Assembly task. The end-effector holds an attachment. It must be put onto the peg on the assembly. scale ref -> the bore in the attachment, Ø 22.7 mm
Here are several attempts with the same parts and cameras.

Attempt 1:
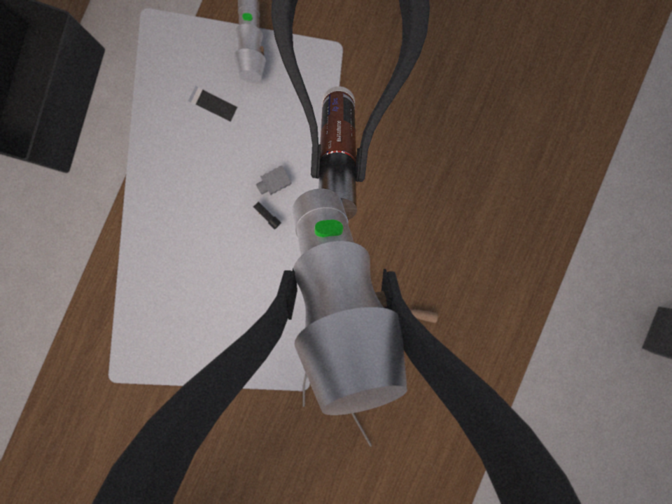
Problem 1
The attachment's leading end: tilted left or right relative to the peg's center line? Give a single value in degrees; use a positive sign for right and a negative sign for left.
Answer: -12

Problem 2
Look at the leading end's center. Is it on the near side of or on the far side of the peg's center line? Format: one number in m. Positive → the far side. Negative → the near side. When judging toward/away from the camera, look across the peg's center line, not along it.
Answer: -0.0054
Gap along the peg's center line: 0.0036 m

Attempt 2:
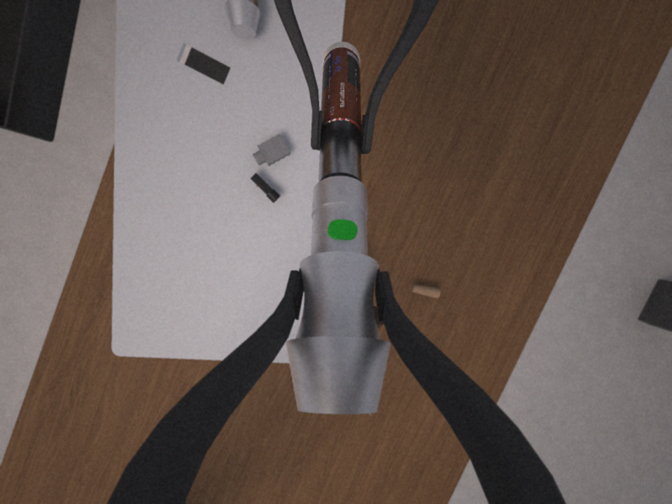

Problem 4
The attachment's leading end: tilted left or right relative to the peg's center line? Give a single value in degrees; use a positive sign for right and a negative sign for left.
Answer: 0

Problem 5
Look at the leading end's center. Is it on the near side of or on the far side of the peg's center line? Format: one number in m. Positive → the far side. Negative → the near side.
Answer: 0.0000
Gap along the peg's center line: 0.0037 m
